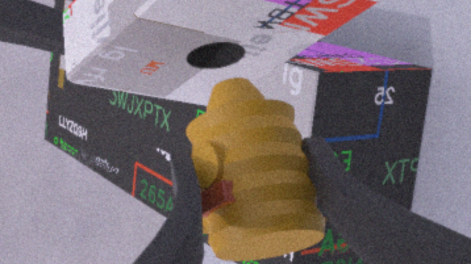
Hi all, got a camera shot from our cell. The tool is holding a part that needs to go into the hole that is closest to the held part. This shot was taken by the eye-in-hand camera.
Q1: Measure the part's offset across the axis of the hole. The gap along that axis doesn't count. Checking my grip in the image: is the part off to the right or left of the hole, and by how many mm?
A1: Right, 2.1 mm

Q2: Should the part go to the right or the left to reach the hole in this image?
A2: The left

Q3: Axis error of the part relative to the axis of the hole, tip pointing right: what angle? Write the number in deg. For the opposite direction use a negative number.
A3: -3.8

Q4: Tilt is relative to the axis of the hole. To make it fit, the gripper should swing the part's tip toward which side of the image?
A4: Right

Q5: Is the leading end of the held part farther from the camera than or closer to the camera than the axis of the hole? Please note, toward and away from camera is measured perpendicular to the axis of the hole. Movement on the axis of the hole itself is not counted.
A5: Closer
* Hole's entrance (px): [215, 55]
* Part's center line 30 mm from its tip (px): [267, 235]
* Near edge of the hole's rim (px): [213, 43]
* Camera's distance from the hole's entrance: 17.1 cm
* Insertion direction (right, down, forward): [-0.07, -0.88, 0.47]
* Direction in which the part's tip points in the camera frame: [-0.13, -0.87, 0.47]
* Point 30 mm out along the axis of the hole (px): [237, 196]

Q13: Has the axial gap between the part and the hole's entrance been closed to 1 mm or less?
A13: No
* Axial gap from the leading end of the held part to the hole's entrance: 9.0 mm
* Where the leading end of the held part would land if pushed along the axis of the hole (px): [224, 45]
